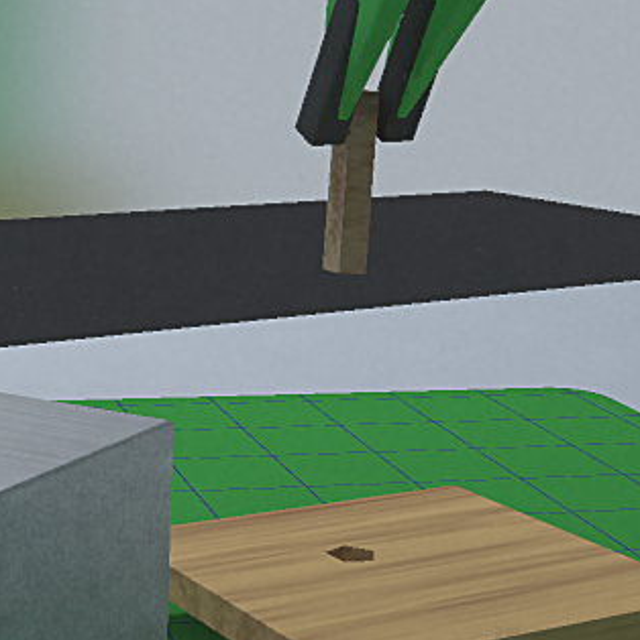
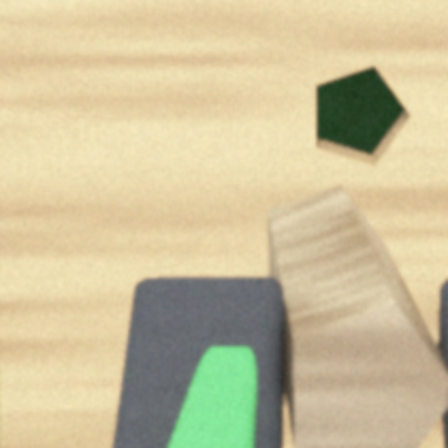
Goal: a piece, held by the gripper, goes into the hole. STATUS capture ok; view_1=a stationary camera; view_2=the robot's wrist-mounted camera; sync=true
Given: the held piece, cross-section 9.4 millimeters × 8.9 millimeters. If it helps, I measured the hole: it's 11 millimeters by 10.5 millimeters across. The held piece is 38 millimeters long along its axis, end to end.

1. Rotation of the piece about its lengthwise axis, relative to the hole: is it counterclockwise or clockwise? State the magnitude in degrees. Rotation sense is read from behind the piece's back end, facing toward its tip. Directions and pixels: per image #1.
0°
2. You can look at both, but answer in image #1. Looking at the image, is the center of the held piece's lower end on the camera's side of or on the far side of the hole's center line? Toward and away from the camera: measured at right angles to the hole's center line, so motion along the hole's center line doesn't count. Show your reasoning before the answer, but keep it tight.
Tip at (346, 270), hole at (352, 554)
Gap along the axis ≈ 61.5 mm
Pushed straight in, it lands at (336, 559)
Its miss has a component of 6.3 px towards the camera
Scale that way ≈ 1.52 px/mm
Offset = 6.3 / 1.52 = 4.1 mm
Final answer: Camera's side
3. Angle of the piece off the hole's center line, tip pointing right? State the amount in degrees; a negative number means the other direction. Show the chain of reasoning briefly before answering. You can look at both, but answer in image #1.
Tip at (346, 270)
30 mm back along its center line: (357, 127)
If it were straight, that would be at (351, 127)
The difference has a component of 5.6 px right
At about 4.87 px/mm, that's 5.6 / 4.87 = 1.1 mm
Its back end leans asin(1.1 / 30) = 2° that way, so its tip points left
Final answer: -2
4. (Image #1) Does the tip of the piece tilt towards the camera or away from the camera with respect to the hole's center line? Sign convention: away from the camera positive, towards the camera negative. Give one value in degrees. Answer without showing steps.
-2
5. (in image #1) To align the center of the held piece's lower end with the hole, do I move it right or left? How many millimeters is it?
Right, 3.3 mm
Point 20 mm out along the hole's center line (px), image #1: (355, 462)
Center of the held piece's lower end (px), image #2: (321, 247)
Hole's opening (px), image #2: (358, 116)
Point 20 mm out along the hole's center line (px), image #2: (366, 143)
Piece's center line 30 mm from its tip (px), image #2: (355, 353)
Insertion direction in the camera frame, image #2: [-0.03, -0.03, 1.00]
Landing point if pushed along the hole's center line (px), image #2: (311, 129)
